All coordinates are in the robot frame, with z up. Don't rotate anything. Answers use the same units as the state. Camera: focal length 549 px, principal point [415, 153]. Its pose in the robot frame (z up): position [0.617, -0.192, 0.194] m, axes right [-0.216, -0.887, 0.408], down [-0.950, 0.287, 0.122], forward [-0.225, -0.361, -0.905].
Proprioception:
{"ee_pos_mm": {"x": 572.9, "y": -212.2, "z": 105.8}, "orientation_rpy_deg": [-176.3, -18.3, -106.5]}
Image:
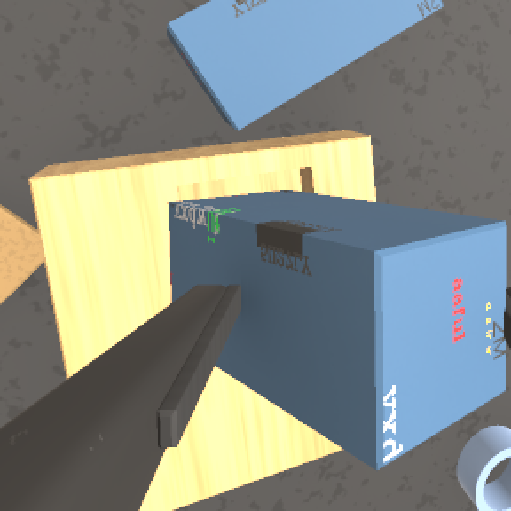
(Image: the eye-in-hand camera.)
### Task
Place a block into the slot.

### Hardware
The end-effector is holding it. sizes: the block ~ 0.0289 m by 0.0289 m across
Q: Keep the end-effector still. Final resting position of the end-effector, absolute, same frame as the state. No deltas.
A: {"x": 572.9, "y": -212.2, "z": 105.8}
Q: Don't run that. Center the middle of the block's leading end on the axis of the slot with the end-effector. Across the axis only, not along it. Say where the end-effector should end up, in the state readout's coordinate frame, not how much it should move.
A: {"x": 570.3, "y": -219.1, "z": 105.8}
